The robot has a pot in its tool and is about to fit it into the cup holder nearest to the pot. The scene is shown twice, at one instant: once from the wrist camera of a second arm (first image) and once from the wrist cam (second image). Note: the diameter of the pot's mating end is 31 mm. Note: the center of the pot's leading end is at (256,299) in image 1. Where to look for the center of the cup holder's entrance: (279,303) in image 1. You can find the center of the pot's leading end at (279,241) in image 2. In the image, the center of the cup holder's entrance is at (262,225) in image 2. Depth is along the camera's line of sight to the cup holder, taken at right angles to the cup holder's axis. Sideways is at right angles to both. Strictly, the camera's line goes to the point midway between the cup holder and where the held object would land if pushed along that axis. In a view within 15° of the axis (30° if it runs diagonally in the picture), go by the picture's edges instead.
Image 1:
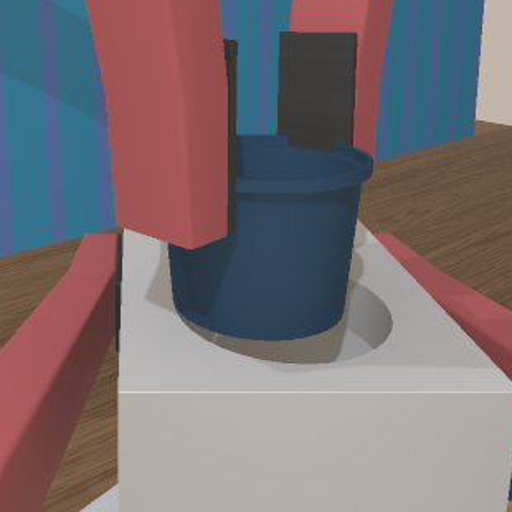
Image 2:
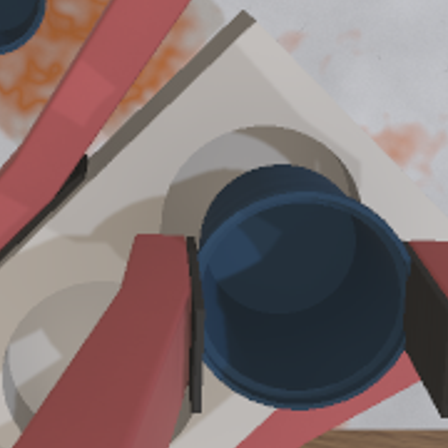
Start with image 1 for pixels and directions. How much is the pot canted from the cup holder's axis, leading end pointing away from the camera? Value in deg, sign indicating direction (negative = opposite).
-2.6
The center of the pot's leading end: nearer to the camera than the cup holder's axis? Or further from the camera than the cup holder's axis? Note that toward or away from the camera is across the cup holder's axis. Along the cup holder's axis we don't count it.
Nearer
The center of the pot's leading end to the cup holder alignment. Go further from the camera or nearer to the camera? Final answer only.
Further
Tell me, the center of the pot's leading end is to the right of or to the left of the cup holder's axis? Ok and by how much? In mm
4.2 mm left
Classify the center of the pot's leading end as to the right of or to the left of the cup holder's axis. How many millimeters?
4.2 mm left
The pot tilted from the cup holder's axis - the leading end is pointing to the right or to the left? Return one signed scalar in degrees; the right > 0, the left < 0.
1.3
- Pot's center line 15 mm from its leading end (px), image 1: (257,222)
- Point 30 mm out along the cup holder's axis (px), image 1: (287,147)
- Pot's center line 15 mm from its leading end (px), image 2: (290,272)
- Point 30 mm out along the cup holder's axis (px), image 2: (288,282)
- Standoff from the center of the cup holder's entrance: 0.9 mm
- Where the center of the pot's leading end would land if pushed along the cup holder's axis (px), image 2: (278,239)
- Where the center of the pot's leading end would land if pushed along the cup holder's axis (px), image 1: (256,304)
